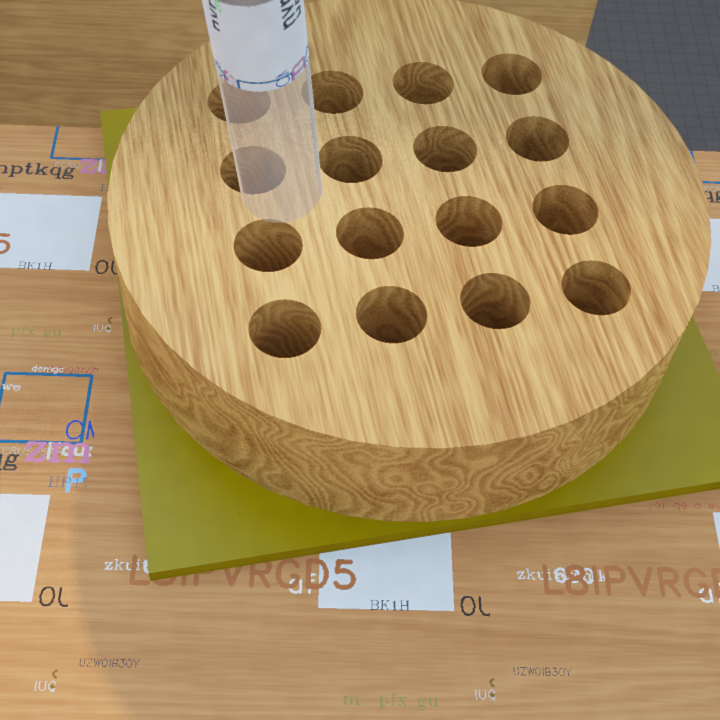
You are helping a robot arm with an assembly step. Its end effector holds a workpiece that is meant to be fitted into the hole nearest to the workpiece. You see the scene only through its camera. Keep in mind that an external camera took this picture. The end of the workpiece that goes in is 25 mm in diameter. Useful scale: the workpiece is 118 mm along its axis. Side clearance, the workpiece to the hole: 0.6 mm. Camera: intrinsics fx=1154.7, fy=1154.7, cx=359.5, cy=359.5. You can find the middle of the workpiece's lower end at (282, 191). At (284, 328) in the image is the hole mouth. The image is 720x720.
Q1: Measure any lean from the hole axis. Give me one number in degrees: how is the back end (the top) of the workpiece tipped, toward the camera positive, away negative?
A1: +5°
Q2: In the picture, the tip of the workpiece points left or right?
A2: right
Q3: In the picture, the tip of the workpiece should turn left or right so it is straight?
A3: left
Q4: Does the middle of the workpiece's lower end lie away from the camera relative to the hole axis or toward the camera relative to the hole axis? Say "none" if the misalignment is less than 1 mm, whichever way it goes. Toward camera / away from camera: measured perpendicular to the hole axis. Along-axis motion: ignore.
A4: away
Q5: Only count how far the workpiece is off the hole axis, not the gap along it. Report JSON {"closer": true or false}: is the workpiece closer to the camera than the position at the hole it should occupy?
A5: {"closer": false}
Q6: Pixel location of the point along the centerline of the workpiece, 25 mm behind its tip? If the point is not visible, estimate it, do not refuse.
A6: (274, 138)
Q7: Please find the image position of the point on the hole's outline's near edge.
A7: (285, 358)
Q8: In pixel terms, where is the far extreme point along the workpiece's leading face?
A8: (281, 163)
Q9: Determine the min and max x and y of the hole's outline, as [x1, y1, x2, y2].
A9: [248, 299, 321, 358]
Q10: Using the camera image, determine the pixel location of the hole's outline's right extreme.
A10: (321, 328)
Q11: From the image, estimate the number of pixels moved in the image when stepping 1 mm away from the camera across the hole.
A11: 2.3
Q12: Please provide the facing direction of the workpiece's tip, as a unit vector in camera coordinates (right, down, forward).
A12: [0.03, 0.49, 0.87]
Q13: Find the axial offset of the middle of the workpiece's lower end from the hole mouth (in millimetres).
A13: 70
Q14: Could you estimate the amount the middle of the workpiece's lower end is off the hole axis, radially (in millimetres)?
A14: 2
